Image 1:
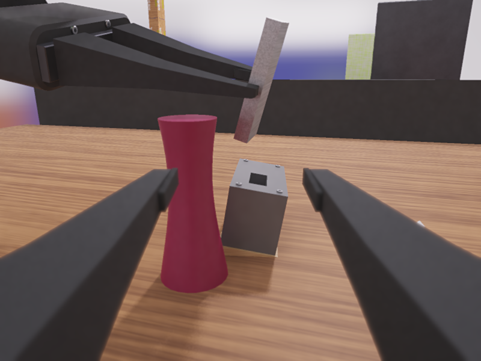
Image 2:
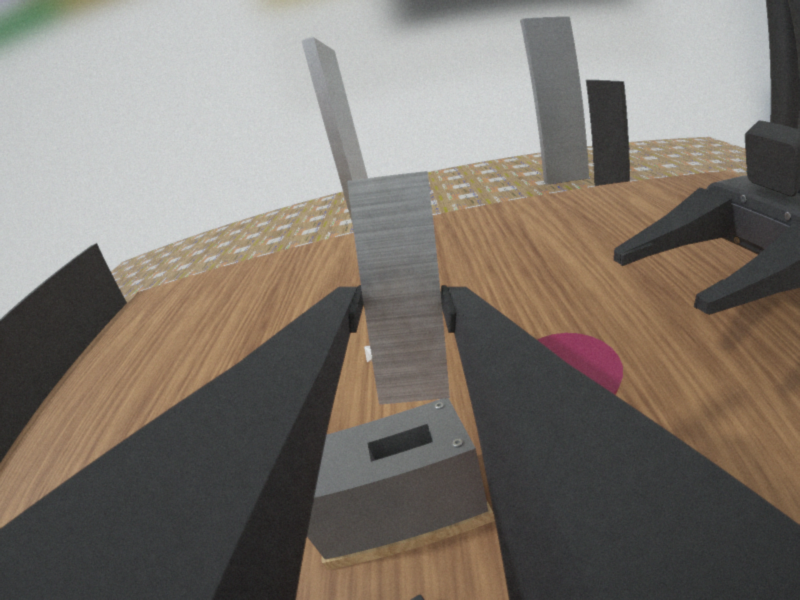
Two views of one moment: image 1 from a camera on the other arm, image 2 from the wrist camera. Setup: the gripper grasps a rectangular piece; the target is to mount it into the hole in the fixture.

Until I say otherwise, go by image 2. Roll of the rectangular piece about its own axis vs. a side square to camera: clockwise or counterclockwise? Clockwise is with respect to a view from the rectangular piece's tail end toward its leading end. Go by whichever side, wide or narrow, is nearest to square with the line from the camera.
clockwise

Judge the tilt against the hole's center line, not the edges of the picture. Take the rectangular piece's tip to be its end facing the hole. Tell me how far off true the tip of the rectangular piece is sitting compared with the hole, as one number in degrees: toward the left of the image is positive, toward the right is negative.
9°

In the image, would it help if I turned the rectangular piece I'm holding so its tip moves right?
Yes

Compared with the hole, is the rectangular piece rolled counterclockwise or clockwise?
clockwise

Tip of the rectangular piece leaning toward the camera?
Yes

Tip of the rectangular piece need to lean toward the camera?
No

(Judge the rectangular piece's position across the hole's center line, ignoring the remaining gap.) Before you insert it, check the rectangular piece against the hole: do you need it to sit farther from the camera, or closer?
Farther

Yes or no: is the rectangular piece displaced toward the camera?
Yes

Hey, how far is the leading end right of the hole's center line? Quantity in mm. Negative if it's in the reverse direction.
11

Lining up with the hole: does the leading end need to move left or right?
left
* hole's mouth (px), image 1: (258, 179)
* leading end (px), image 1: (245, 136)
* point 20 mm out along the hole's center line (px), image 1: (263, 151)
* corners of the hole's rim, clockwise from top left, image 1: (250, 172), (267, 175), (266, 186), (248, 183)
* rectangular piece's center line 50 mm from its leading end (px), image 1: (267, 59)
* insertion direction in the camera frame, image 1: [-0.16, 0.94, 0.30]
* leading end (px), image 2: (414, 395)
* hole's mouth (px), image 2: (400, 442)
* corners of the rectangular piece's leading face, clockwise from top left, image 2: (380, 392), (447, 385), (449, 397), (379, 404)
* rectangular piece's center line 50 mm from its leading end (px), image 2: (396, 247)
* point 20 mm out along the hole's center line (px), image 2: (386, 405)
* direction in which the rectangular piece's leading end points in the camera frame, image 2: [0.12, 0.97, 0.23]
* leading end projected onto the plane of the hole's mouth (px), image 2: (432, 455)
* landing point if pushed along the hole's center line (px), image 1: (237, 179)

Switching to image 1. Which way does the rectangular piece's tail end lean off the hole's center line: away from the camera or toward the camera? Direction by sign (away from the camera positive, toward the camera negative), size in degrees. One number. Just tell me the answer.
-9

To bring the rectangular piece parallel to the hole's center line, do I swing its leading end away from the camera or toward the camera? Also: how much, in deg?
toward, 9°
